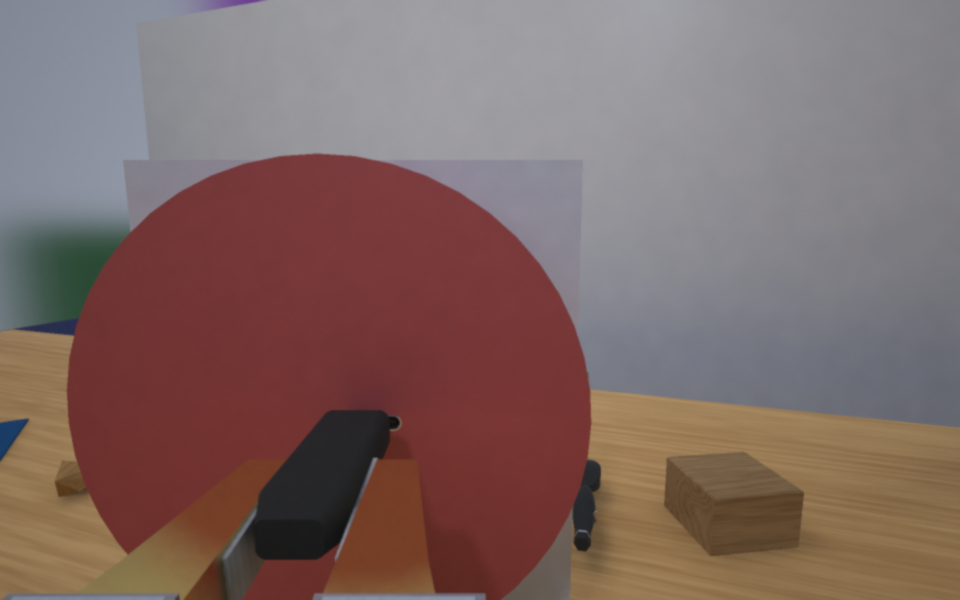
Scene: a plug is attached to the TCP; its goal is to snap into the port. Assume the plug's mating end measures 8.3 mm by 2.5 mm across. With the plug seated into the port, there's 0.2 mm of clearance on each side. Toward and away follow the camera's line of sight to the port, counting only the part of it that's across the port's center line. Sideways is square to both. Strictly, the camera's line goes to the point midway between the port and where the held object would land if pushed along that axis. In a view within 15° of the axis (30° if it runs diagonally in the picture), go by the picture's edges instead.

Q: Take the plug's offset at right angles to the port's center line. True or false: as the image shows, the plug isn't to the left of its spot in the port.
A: False
